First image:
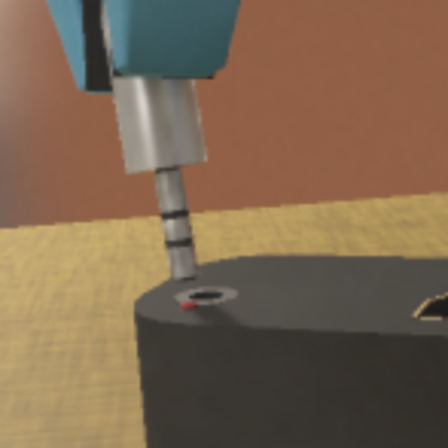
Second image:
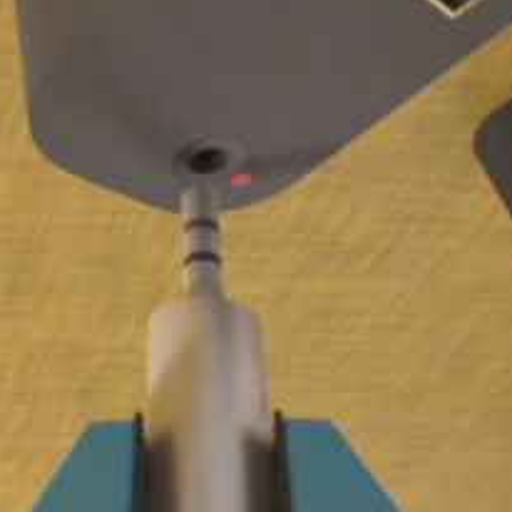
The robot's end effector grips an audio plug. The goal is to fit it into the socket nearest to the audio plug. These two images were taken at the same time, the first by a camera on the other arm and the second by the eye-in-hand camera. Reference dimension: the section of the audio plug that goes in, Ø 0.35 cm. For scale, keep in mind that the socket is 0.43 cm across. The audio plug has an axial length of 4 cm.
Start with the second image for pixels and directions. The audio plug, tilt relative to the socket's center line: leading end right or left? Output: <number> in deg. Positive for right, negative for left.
12

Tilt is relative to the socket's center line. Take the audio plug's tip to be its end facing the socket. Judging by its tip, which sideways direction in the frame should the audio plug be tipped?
Left

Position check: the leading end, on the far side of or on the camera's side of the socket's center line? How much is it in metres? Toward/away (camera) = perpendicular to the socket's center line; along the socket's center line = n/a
0.0018 m to the far side
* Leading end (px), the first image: [185, 280]
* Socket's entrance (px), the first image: [206, 296]
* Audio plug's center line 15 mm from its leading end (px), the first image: [165, 159]
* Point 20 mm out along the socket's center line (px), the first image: [193, 134]
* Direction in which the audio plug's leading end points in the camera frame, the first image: [0.16, 0.99, 0.03]
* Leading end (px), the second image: [200, 191]
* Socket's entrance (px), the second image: [208, 160]
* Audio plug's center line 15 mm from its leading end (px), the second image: [205, 336]
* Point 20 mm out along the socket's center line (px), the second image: [265, 350]
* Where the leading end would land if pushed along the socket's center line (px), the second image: [195, 175]
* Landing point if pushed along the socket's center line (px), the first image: [187, 296]
